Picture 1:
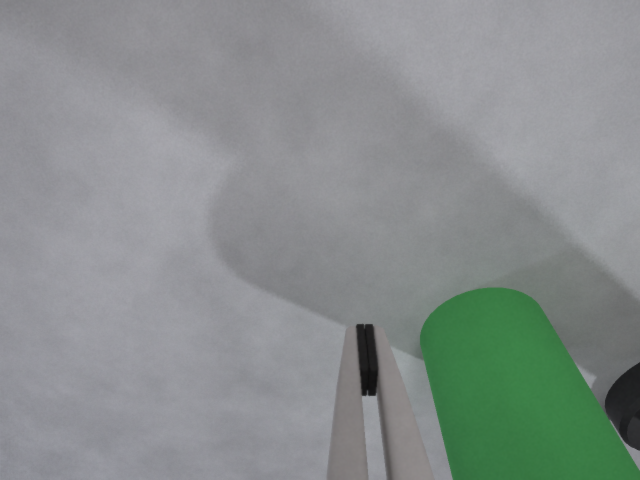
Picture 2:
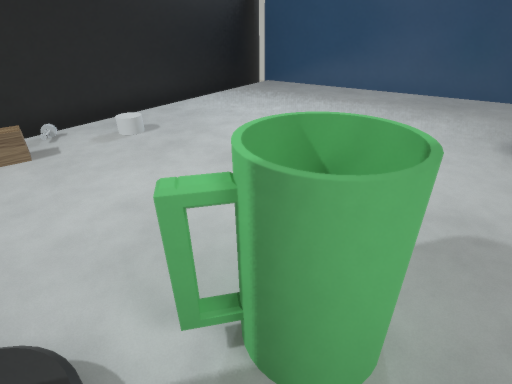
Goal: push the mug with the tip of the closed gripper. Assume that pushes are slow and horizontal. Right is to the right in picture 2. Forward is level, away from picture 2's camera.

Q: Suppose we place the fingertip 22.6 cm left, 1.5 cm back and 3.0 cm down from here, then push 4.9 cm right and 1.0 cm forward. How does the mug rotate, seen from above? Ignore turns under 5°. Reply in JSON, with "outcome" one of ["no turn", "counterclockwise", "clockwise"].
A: {"outcome": "no turn"}
